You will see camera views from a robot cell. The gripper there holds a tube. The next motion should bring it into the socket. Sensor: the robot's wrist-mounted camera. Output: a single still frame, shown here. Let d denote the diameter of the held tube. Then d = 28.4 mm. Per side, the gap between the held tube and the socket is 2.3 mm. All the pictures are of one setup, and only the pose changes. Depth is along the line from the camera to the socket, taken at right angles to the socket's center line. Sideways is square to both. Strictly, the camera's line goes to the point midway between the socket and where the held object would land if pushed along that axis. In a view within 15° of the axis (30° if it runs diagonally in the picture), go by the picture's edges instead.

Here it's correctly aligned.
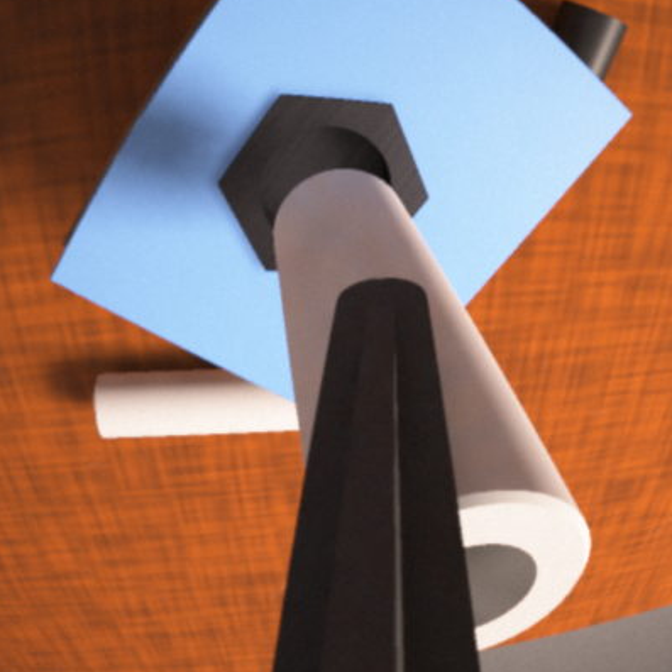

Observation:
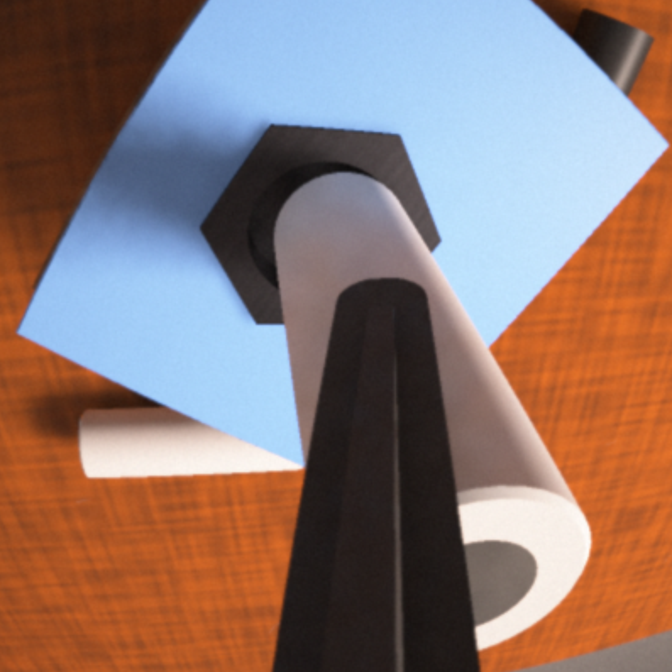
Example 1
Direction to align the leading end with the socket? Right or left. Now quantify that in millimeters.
3.3 mm left
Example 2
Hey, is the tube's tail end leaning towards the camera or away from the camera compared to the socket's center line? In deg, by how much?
1 degree towards
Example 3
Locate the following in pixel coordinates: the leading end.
[341, 236]
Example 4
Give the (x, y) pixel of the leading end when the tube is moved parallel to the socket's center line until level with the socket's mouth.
[339, 230]

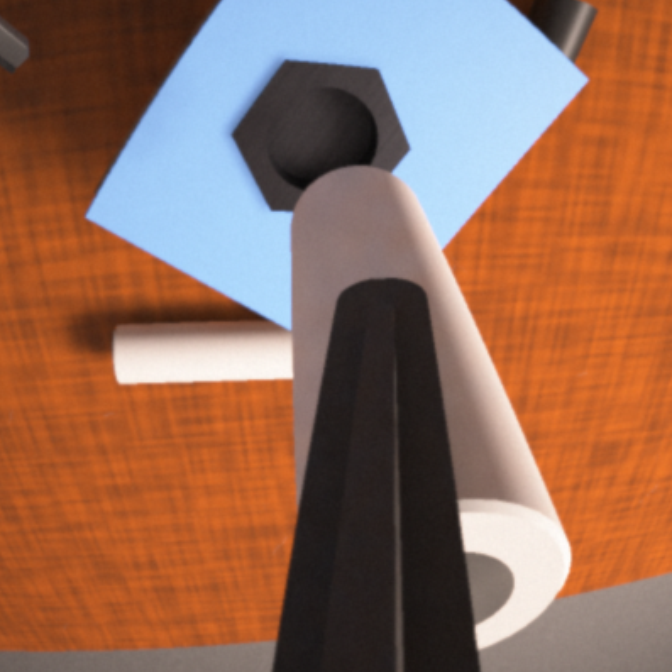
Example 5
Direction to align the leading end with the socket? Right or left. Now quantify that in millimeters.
0.6 mm left
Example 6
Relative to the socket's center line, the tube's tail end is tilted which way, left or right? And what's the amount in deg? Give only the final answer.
3 degrees left
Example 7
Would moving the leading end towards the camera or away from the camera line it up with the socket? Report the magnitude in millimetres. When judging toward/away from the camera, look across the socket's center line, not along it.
2.7 mm towards
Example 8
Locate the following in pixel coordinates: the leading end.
[357, 229]
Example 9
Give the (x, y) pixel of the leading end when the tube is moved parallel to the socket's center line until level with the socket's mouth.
[327, 148]

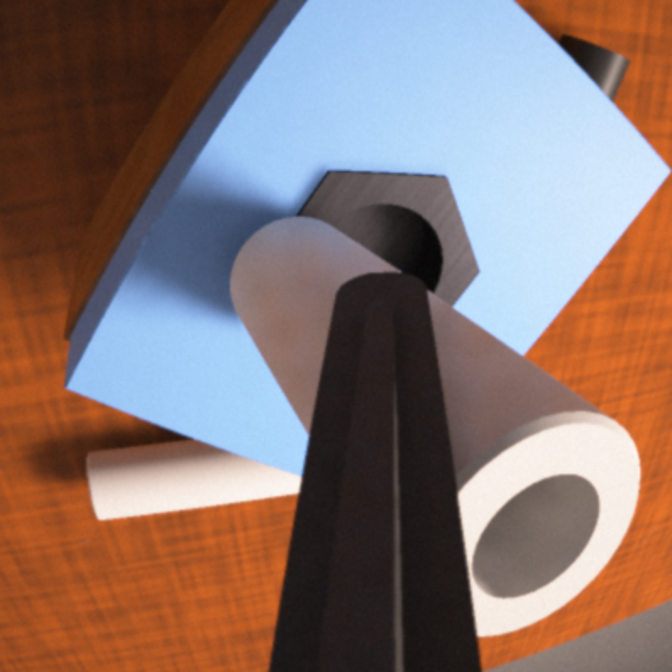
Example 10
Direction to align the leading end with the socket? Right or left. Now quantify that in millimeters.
16.3 mm right
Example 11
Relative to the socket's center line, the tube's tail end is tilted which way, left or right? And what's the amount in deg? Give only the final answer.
8 degrees right
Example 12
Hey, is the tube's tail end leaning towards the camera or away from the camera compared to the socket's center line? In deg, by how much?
6 degrees towards
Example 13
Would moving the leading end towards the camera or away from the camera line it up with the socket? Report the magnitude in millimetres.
10.2 mm away
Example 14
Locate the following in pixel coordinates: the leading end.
[295, 281]
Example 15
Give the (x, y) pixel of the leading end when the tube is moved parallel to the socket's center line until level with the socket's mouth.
[292, 276]

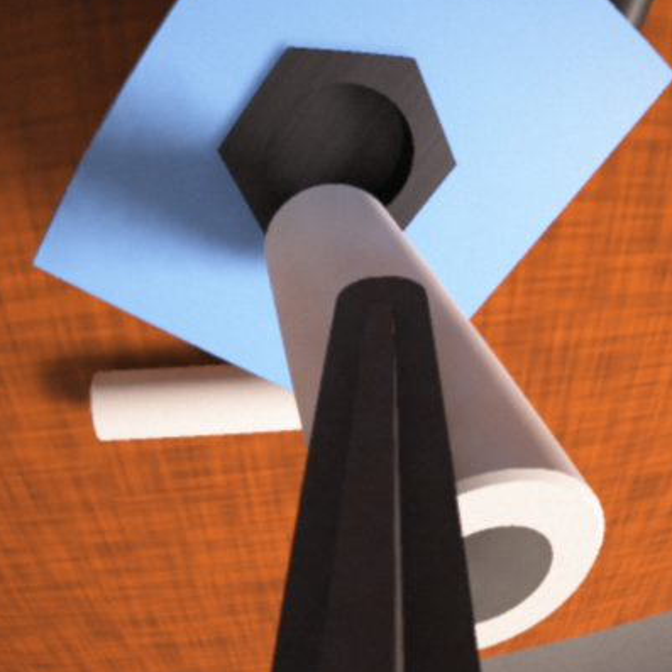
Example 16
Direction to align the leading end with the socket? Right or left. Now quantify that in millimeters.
8.9 mm right
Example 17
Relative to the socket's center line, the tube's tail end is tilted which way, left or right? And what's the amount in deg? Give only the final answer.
3 degrees right
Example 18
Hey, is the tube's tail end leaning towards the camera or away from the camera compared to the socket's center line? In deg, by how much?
2 degrees towards
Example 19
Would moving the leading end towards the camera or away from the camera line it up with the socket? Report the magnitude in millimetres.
14.8 mm towards
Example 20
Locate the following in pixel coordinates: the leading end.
[330, 248]
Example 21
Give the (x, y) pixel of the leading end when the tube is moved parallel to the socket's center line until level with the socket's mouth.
[324, 227]

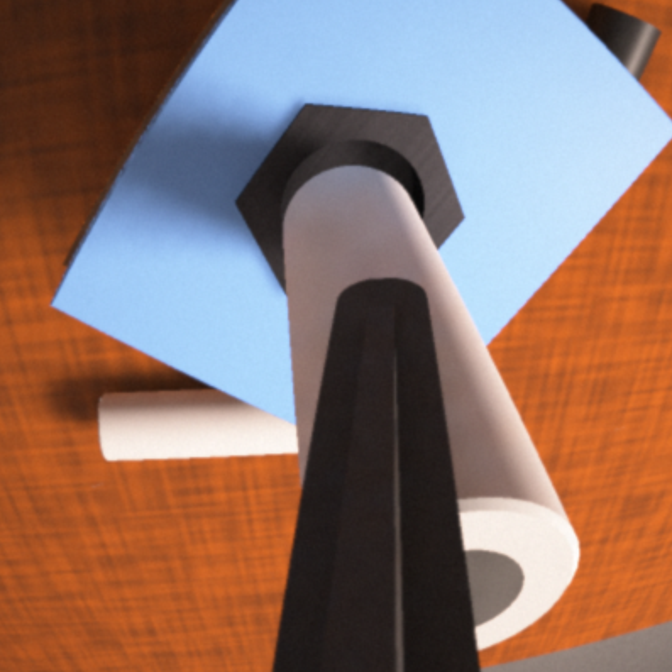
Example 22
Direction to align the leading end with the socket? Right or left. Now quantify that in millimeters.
2.4 mm right
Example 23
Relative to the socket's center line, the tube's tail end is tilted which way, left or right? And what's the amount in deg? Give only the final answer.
2 degrees left
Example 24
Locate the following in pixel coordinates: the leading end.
[350, 229]
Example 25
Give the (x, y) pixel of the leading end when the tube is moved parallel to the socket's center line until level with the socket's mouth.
[343, 211]

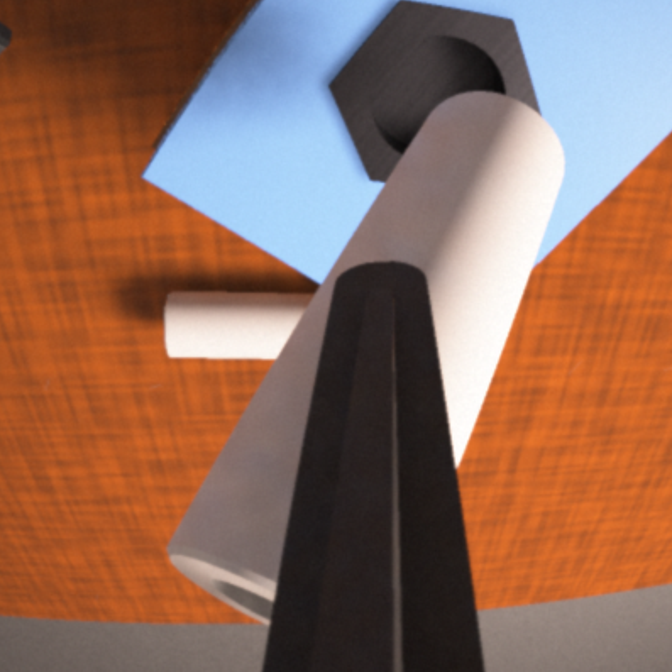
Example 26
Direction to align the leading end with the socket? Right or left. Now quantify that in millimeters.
3.2 mm left
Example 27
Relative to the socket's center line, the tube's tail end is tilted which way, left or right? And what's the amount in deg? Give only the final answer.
32 degrees left
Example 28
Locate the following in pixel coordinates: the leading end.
[491, 155]
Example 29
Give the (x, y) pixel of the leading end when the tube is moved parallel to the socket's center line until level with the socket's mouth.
[455, 101]

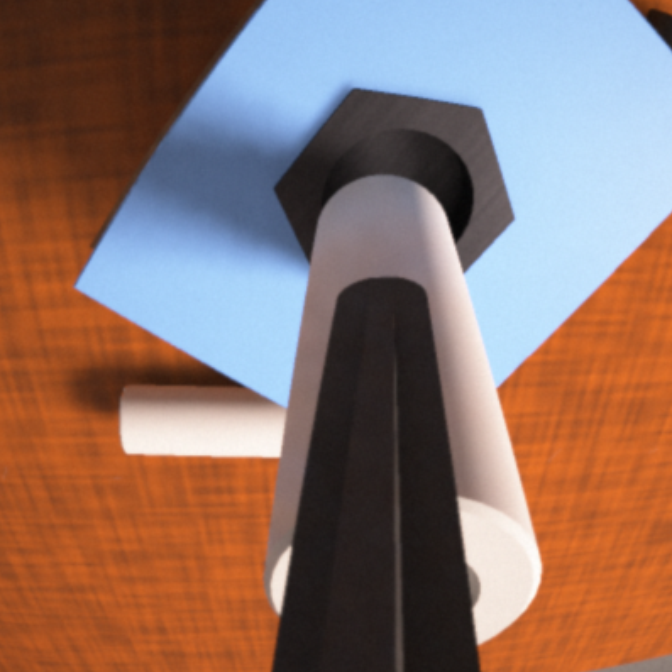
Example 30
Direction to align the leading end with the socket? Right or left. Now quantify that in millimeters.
5.8 mm right
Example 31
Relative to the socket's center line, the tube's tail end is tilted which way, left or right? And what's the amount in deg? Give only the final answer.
5 degrees left
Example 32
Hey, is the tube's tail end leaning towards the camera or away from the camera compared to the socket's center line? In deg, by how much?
3 degrees towards
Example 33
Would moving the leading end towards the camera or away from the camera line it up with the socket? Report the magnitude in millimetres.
5.2 mm towards
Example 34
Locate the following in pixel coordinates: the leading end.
[382, 238]
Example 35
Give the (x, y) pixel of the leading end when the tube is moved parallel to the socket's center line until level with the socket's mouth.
[381, 233]
